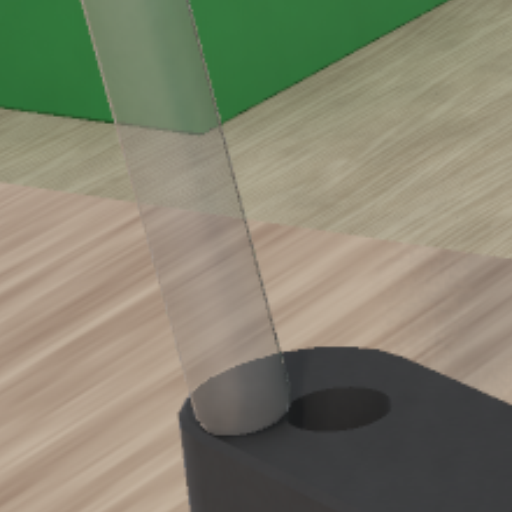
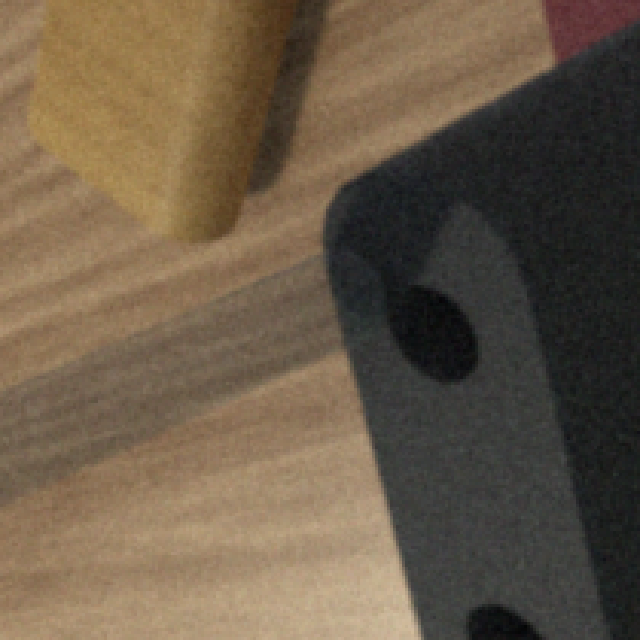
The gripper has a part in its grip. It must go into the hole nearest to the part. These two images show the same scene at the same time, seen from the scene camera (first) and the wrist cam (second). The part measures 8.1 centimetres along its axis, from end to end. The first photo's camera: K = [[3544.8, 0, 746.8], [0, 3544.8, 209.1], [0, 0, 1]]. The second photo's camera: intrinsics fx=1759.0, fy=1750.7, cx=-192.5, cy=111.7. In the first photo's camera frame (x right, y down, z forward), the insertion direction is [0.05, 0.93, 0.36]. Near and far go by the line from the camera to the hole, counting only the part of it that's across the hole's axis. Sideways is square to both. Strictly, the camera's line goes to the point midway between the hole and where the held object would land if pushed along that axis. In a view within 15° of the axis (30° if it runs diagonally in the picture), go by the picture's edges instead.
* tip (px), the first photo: (246, 414)
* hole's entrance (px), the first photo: (337, 409)
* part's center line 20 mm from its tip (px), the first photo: (186, 193)
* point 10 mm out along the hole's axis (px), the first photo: (326, 296)
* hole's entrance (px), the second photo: (433, 334)
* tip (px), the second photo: (356, 289)
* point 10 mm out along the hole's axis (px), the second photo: (355, 384)
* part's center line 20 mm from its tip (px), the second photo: (171, 372)
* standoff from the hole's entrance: 1 mm
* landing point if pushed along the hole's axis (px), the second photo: (361, 287)
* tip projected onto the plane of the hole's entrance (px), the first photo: (247, 421)
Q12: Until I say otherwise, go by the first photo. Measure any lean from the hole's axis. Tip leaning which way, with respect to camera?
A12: Away from the camera.
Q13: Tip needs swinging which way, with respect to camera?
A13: Toward the camera.
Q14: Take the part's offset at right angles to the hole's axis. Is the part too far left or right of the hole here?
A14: left
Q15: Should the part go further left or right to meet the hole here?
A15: right
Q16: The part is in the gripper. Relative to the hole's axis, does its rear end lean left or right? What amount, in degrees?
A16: 8° left
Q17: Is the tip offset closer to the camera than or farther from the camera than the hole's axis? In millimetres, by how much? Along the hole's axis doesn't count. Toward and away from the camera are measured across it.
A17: 0 mm
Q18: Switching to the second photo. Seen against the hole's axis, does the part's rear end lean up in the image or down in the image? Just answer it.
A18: up
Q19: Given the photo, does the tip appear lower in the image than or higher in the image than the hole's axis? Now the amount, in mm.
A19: 6 mm higher
